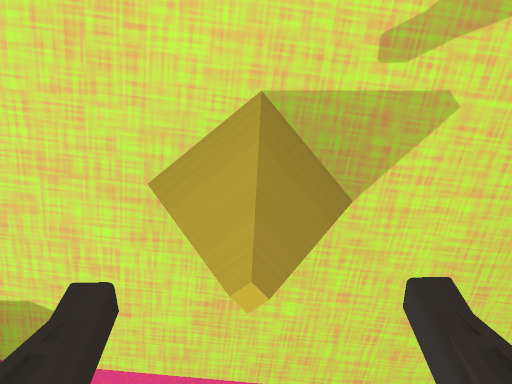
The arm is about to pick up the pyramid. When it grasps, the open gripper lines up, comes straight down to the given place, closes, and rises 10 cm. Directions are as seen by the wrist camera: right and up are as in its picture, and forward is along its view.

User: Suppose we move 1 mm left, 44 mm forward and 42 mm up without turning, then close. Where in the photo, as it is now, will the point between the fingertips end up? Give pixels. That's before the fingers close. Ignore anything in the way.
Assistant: (255, 136)

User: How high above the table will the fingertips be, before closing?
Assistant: 20 mm

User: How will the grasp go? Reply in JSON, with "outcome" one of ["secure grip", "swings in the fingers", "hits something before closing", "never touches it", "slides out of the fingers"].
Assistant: {"outcome": "slides out of the fingers"}

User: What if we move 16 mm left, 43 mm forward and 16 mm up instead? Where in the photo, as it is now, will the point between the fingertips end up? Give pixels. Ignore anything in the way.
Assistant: (209, 214)

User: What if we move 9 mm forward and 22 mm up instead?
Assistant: (260, 198)
